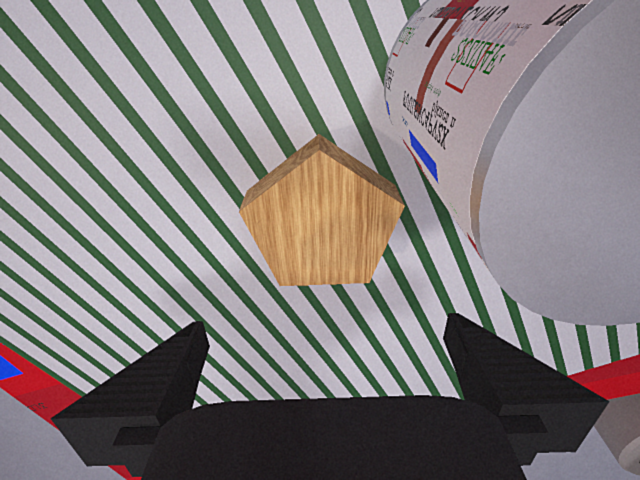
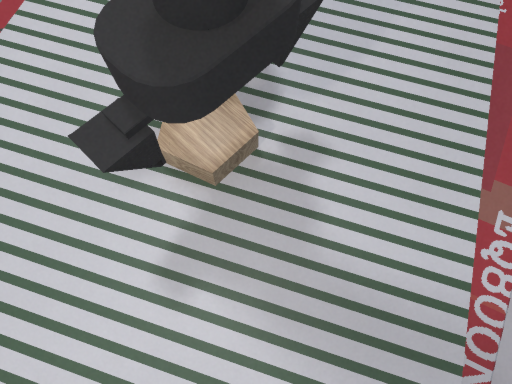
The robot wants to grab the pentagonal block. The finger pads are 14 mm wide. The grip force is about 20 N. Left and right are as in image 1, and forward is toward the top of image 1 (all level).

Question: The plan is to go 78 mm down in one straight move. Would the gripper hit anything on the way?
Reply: Yes
